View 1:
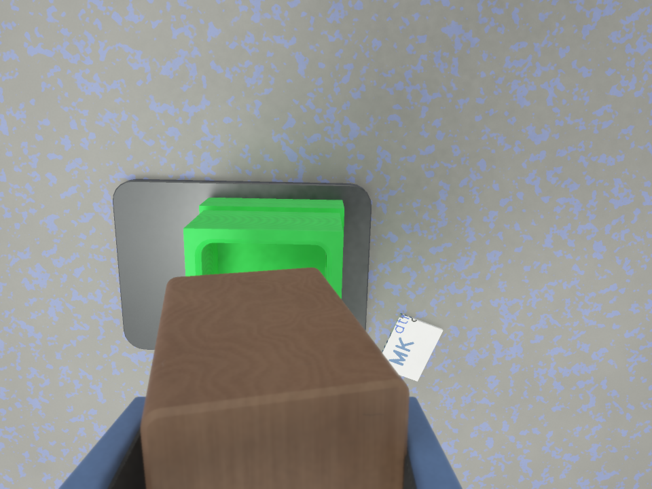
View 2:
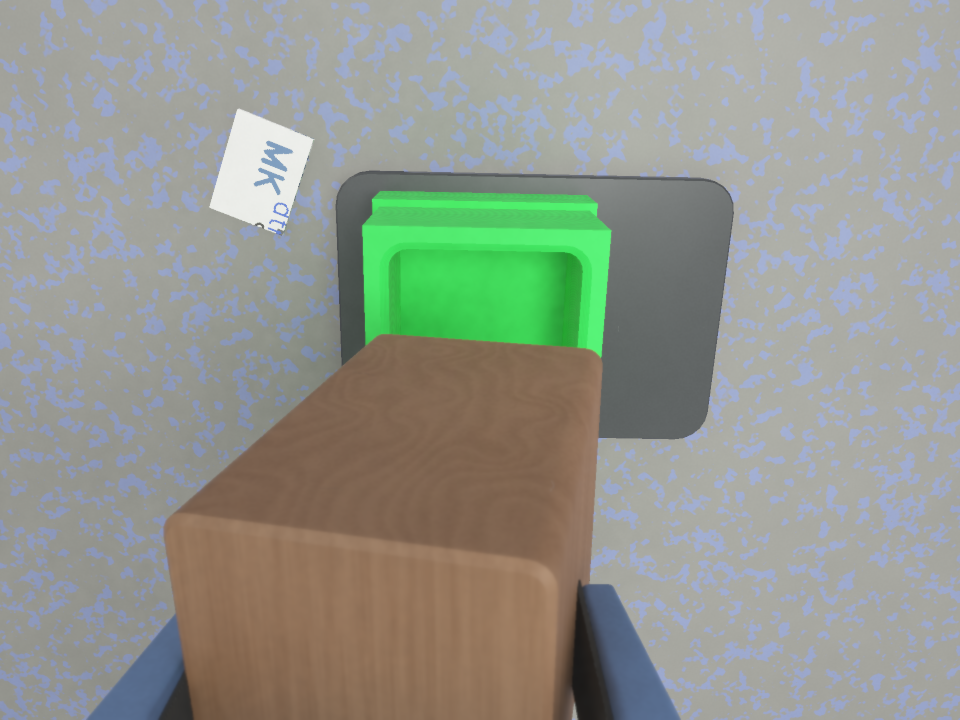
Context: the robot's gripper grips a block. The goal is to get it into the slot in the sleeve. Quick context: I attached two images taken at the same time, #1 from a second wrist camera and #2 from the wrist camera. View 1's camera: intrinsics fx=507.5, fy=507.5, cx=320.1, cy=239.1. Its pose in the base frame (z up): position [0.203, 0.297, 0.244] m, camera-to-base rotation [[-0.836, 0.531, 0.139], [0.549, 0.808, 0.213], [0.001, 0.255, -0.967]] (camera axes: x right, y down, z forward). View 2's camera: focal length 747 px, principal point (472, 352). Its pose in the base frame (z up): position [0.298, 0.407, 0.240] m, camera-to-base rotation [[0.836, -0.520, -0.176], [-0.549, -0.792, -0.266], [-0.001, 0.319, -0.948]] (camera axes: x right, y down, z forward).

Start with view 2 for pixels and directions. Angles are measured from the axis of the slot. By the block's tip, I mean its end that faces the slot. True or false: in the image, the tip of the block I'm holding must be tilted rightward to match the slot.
False

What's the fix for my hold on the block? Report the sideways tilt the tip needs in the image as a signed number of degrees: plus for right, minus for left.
-13°

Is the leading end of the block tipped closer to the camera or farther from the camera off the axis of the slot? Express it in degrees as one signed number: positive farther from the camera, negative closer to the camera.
0

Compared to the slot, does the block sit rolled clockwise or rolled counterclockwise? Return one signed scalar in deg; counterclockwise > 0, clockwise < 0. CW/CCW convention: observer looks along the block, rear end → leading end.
1

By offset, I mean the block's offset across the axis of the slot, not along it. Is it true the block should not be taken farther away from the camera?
Yes

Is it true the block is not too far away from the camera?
No
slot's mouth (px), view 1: (263, 318)
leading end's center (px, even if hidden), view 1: (249, 359)
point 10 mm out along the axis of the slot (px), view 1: (261, 329)
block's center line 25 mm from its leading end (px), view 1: (258, 404)
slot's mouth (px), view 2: (483, 367)
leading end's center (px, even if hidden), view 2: (483, 471)
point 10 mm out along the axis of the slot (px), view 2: (483, 381)
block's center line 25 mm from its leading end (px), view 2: (451, 540)
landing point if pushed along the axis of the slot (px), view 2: (481, 389)
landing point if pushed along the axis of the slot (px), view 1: (264, 303)

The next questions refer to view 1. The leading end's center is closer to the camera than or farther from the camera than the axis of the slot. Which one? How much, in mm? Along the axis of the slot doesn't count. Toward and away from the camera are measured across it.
6.1 mm closer

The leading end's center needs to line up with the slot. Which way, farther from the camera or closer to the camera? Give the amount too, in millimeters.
6.1 mm farther
